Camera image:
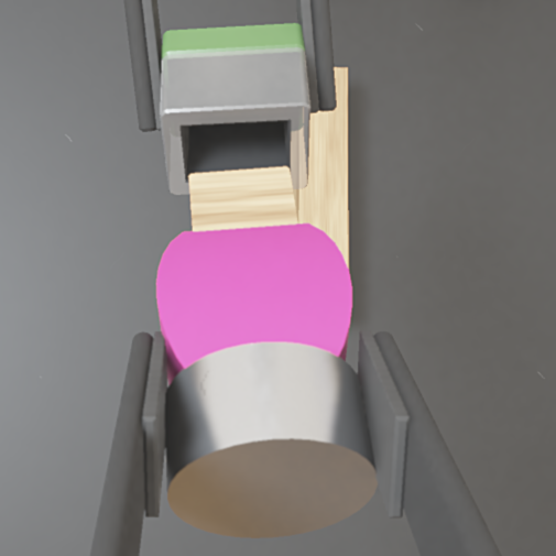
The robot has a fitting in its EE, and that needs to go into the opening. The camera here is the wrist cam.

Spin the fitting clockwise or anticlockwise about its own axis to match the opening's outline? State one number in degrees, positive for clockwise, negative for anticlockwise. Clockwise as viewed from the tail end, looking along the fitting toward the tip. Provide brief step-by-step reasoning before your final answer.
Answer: Across its tip, its midline runs from (193, 197) to (285, 190)
Matched to the opening, that would run from (193, 197) to (285, 189)
So it's rolled about 1° clockwise
So: -1

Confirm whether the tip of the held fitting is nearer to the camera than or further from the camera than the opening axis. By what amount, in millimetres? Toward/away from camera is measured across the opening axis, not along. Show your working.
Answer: Tip at (239, 193), opening at (236, 152)
Gap along the axis ≈ 8.5 mm
Pushed straight in, it lands at (238, 162)
Its miss has a component of 10.3 px further from the camera
Scale that way ≈ 3.9 px/mm
Offset = 10.3 / 3.9 = 2.6 mm
So: 2.6 mm further

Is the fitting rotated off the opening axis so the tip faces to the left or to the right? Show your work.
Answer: Tip at (239, 193)
50 mm back along its center line: (263, 416)
If it were straight, that would be at (246, 418)
The difference has a component of 17.7 px to the right
At about 6.37 px/mm, that's 17.7 / 6.37 = 2.8 mm
Its tail end leans asin(2.8 / 50) = 3° that way, so its tip points to the left
So: left

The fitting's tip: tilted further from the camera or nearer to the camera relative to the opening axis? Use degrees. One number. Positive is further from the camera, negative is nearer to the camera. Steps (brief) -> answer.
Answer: Tip at (239, 193)
50 mm back along its center line: (263, 416)
If it were straight, that would be at (246, 418)
The difference has a component of 1.1 px nearer to the camera
At about 3.45 px/mm, that's 1.1 / 3.45 = 0.3 mm
Its tail end leans asin(0.3 / 50) = 0° that way
So: 0

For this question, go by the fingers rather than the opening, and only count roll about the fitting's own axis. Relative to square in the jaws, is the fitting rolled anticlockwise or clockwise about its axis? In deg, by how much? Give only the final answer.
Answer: 2 degrees anticlockwise

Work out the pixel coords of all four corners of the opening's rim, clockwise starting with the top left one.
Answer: (182, 127), (288, 122), (287, 176), (188, 180)

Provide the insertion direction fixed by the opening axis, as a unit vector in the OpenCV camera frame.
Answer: [0.01, -0.80, 0.61]

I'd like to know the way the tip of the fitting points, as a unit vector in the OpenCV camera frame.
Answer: [-0.04, -0.79, 0.61]

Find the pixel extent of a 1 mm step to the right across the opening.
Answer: 5.3

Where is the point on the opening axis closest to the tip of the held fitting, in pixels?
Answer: (237, 183)

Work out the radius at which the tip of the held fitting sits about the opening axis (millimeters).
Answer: 2.7
